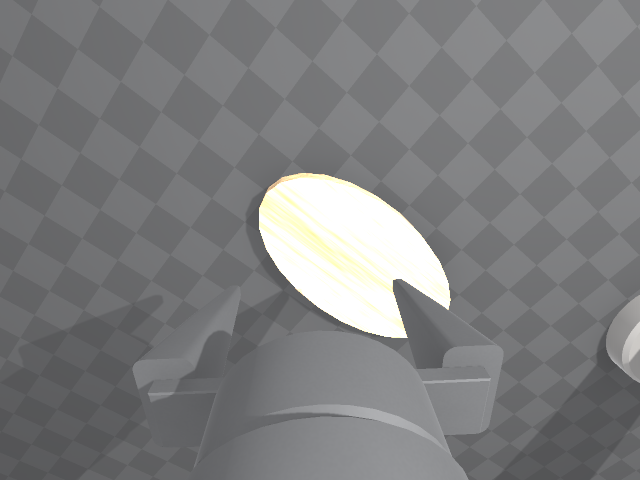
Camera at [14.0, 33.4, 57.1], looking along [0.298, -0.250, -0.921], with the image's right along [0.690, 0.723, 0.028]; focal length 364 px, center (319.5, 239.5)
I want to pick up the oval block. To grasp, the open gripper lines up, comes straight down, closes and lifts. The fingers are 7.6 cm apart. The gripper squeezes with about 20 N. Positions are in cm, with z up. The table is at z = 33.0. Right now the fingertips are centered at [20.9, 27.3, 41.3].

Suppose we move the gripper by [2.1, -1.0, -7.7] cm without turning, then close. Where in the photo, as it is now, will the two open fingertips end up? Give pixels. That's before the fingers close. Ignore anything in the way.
[272, 261] and [378, 257]

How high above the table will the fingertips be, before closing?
0.5 cm

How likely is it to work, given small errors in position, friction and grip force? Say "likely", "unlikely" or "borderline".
unlikely
